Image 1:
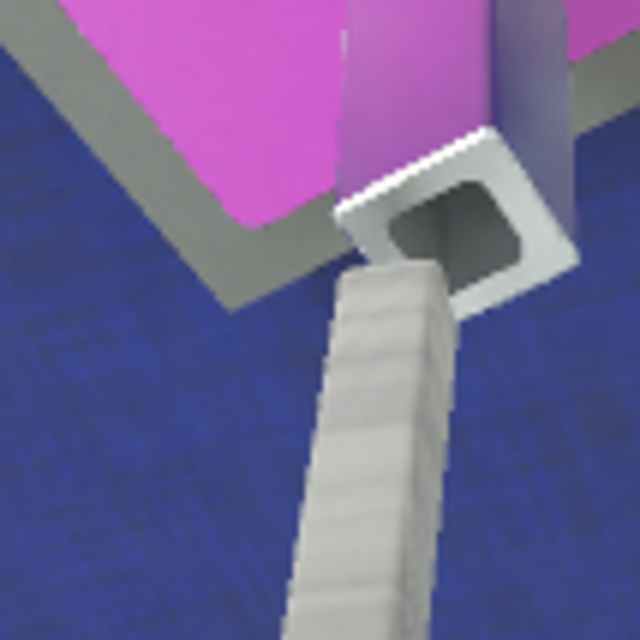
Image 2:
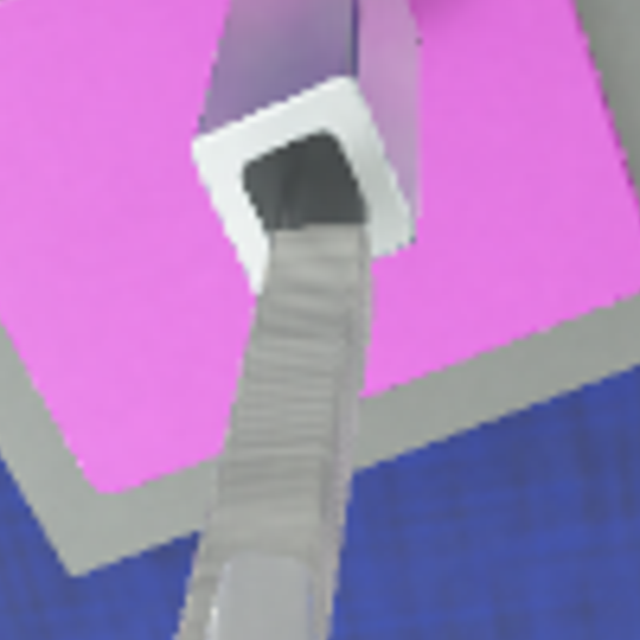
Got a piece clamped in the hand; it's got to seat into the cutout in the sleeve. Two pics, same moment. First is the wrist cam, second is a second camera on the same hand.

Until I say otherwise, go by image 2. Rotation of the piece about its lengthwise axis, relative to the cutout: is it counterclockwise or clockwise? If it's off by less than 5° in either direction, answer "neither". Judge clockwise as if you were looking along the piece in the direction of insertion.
clockwise

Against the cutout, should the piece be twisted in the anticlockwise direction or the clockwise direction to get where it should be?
anticlockwise

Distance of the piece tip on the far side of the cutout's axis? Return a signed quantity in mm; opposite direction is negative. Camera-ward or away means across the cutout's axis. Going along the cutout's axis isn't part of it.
4.7

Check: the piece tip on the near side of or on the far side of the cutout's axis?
far side

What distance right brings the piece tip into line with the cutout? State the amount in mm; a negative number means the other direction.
-2.4

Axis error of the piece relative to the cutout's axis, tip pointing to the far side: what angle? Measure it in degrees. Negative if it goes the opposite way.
-3

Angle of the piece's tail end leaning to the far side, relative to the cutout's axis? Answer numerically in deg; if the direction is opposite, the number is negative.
3

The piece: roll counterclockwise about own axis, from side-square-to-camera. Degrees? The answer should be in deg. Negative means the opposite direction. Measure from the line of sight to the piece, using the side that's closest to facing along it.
15
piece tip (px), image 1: [399, 307]
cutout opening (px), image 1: [456, 240]
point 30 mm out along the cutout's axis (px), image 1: [454, 504]
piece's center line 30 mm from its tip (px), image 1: [365, 570]
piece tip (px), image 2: [322, 276]
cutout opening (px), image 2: [305, 195]
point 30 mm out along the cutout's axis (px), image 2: [285, 342]
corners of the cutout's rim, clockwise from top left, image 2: [233, 165], [333, 123], [375, 224], [278, 264]
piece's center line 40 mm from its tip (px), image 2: [275, 527]
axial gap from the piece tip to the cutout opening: 5.4 mm
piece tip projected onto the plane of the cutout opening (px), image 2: [325, 251]
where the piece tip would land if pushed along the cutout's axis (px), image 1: [400, 264]

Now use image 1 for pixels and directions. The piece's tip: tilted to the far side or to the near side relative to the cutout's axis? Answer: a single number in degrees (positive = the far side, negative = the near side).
2

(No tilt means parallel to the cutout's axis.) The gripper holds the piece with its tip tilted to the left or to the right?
The tip is tilted to the right.
